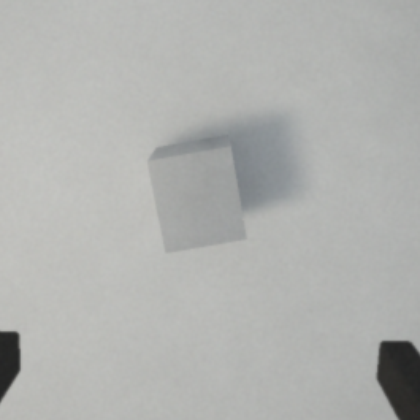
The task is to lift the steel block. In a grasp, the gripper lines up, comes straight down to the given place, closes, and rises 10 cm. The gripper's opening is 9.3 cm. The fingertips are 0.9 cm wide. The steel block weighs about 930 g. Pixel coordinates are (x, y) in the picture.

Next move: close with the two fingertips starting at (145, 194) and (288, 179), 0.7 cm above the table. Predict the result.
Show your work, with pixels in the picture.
Way in: clear.
The fingers overlap it by 3.9 cm from their tips.
Width at the pads: 4.7 cm
Once gripped, the pads press on it head-on.
Weight: about 930 g
Center of mass: (198, 190), 0.3 cm horizontally from the middle of where it's gripped
The pads can hold that.
Answer: It's held firmly, and lifts cleanly.
